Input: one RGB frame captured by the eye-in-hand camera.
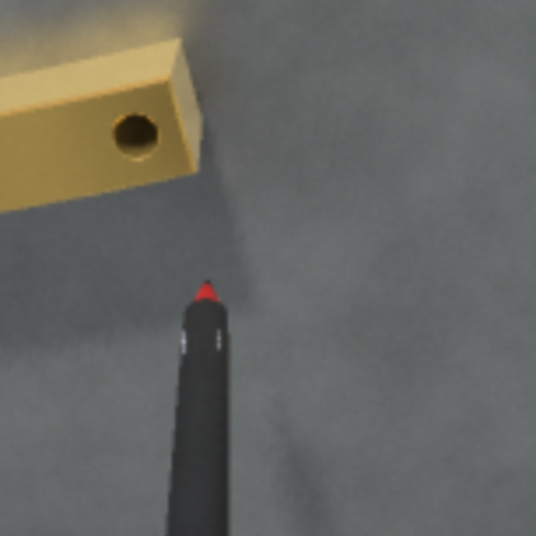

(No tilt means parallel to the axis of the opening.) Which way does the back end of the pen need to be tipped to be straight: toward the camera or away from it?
The back end needs to be tipped toward the camera.

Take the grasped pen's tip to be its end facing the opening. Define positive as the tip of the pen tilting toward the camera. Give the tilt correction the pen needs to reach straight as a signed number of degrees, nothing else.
-4

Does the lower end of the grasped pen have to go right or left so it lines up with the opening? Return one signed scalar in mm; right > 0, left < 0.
-18.9

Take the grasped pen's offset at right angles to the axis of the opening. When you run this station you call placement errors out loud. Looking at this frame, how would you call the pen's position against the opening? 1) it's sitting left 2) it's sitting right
2

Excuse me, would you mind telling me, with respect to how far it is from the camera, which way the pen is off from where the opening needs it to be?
Too far from the camera
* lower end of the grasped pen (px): (207, 281)
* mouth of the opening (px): (135, 136)
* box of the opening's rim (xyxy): [113, 114, 158, 157]
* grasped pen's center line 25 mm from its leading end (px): (205, 343)
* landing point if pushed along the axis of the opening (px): (207, 275)
